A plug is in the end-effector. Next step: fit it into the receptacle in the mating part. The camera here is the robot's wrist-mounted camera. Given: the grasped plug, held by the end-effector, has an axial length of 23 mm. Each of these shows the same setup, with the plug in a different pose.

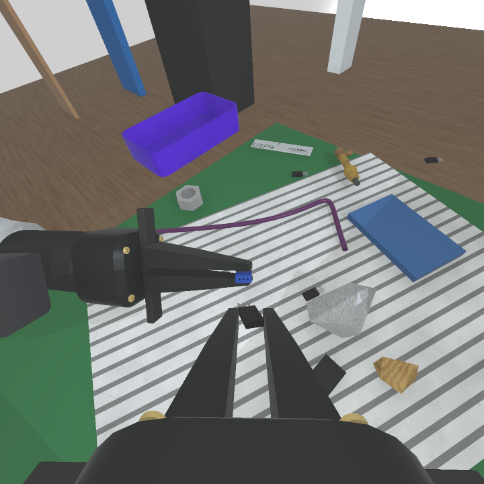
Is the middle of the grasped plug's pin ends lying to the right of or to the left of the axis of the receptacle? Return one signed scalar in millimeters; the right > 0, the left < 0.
0.6

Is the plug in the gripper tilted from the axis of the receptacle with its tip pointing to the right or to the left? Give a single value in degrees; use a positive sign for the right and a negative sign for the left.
-16

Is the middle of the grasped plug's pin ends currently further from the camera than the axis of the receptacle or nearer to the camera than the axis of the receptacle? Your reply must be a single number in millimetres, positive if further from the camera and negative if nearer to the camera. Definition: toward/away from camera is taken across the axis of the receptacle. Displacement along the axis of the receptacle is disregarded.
4.1

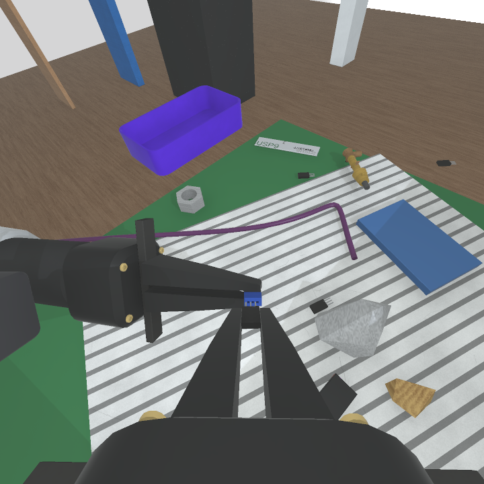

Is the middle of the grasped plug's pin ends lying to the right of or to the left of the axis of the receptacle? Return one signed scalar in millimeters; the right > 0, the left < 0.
-1.2

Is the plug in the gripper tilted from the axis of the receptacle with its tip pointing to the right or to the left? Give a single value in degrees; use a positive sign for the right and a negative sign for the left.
0

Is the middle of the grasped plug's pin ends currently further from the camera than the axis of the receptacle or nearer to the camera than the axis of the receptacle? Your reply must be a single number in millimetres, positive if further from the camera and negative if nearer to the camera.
-4.3

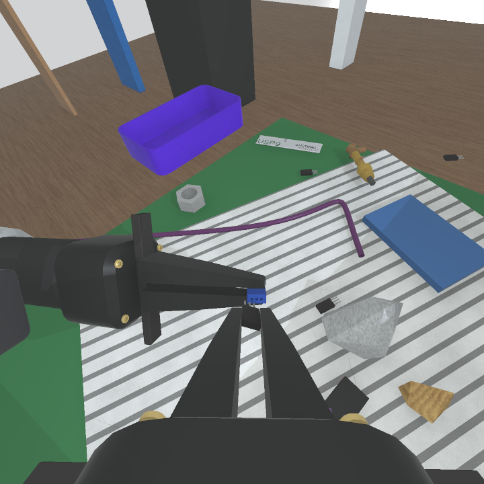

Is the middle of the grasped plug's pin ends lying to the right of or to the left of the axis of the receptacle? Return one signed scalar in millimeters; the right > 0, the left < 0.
-3.9

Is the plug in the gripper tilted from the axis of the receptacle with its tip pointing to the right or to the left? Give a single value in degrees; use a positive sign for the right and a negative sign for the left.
-3

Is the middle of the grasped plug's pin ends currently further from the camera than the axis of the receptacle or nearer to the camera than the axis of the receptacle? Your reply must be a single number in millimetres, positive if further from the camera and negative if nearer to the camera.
1.6

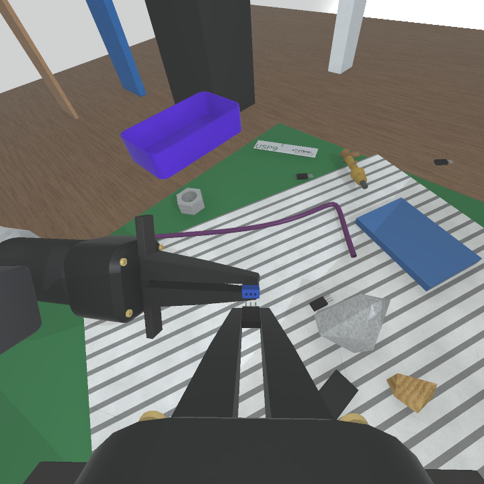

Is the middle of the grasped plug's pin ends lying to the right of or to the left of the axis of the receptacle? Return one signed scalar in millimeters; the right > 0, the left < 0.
0.0

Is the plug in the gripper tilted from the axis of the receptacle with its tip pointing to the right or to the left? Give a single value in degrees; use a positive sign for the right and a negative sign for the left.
0

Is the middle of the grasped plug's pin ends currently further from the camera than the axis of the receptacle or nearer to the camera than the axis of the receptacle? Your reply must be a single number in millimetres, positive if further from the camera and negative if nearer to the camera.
0.0

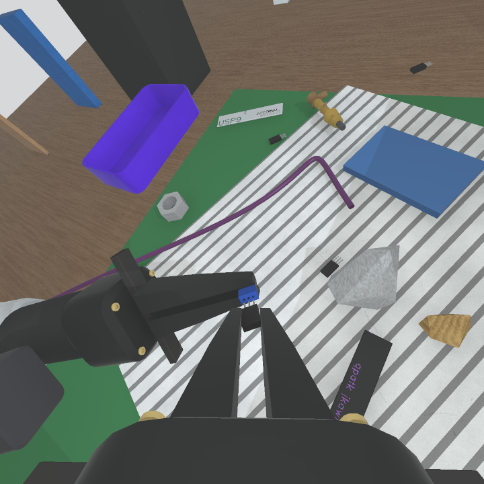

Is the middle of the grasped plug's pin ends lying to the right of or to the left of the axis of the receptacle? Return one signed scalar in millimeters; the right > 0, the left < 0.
0.0

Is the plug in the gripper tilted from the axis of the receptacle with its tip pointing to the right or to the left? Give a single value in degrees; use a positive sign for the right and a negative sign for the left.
-1

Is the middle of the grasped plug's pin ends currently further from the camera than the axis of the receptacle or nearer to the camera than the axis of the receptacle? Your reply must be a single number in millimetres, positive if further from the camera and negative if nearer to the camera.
-0.1

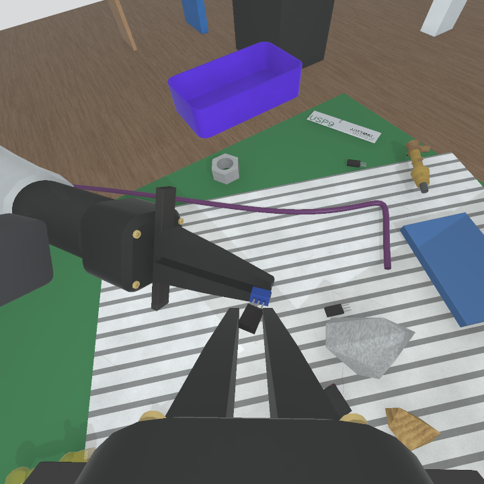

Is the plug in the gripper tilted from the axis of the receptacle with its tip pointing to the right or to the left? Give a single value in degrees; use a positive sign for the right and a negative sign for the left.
7

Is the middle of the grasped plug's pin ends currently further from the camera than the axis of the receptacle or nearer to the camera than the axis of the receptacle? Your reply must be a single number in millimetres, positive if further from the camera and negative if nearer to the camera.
0.1

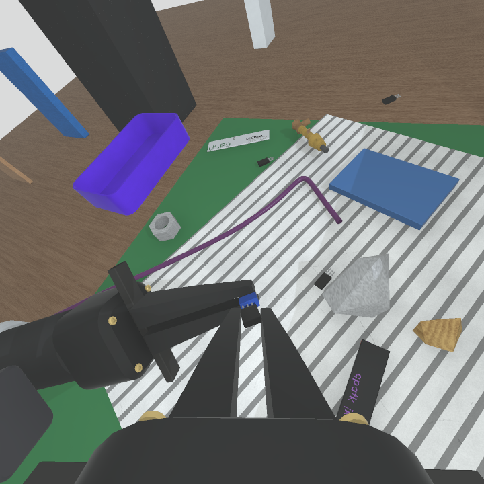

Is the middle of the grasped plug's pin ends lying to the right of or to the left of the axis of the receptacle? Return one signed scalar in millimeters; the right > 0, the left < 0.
-1.3

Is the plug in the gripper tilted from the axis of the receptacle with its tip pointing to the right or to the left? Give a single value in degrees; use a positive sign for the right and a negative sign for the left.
-2

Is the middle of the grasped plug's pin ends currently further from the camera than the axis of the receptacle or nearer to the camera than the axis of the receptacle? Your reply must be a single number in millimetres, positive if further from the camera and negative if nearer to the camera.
-2.5

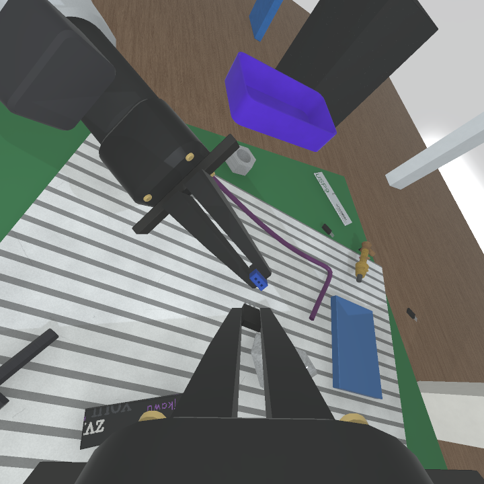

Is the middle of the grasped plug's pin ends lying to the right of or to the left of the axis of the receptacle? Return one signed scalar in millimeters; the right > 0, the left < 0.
-5.5

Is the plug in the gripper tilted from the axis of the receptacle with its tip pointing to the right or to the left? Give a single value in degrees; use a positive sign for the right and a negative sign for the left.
-2

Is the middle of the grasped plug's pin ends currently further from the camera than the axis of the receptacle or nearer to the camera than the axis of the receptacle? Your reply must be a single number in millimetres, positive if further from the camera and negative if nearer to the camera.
7.0
